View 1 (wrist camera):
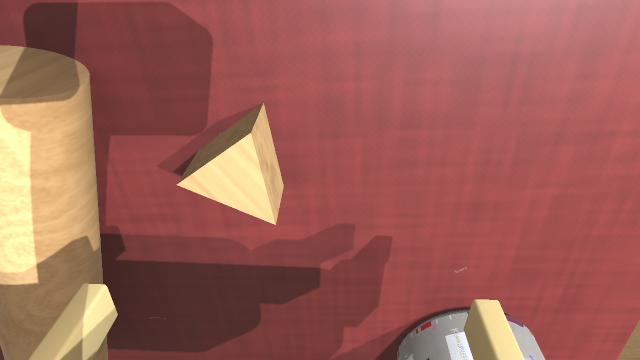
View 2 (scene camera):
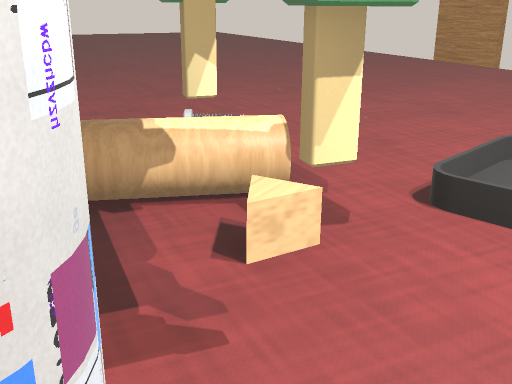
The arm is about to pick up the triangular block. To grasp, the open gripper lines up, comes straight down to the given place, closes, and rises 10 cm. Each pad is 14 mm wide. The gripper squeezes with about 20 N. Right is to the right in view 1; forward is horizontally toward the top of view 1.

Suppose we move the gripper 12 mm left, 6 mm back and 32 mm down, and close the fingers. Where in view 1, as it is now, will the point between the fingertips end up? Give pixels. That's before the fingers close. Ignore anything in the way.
(266, 246)

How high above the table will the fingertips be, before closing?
28 mm

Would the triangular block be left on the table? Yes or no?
Yes

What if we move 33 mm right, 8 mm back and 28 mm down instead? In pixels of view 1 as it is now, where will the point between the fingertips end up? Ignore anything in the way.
(386, 259)
